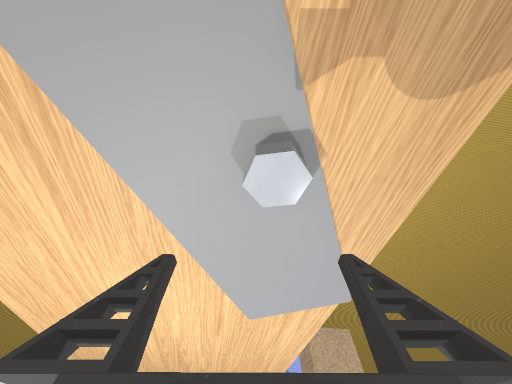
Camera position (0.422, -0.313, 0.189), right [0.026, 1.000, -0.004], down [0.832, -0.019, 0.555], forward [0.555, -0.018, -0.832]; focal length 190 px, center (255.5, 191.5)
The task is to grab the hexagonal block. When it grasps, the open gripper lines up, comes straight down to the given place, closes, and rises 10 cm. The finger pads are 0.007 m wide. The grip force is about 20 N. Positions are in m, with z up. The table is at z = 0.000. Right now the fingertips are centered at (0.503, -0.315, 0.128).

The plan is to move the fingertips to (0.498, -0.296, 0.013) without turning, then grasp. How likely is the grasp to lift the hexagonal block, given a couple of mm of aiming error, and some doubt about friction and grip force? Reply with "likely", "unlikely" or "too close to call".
too close to call

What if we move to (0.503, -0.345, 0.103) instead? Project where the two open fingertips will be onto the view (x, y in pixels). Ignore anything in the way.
(142, 224) and (275, 224)

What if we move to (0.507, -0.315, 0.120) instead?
(182, 250) and (332, 250)

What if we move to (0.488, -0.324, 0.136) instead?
(138, 251) and (331, 251)

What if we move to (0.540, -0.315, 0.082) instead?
(207, 239) and (308, 239)

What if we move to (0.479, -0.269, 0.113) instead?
(265, 199) and (433, 199)

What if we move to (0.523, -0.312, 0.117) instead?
(195, 263) and (330, 263)

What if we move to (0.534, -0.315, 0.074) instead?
(208, 226) and (307, 226)
